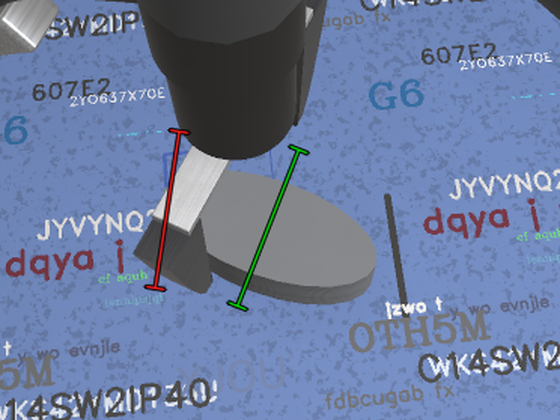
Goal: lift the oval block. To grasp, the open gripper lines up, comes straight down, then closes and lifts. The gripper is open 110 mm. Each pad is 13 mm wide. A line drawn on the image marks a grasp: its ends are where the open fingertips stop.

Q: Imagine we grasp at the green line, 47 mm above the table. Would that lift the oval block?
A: No
